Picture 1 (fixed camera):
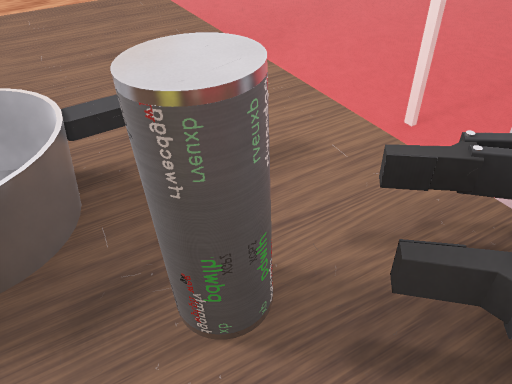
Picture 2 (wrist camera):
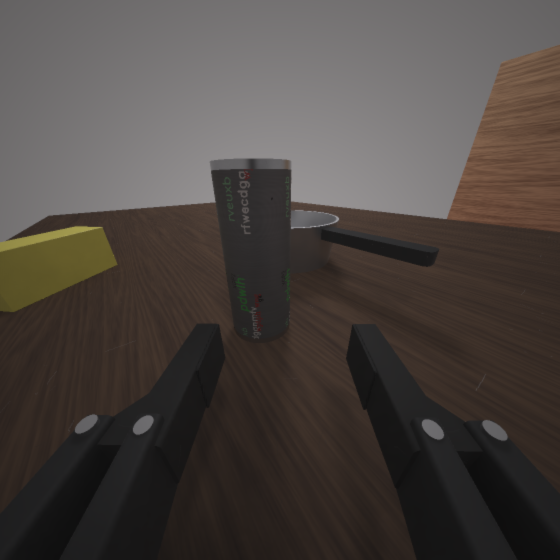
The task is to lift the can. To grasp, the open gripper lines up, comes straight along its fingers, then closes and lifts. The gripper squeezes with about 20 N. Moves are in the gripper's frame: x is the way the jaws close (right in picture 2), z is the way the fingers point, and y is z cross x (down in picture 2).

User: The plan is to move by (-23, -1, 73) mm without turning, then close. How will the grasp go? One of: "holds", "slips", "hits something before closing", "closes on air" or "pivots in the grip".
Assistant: holds
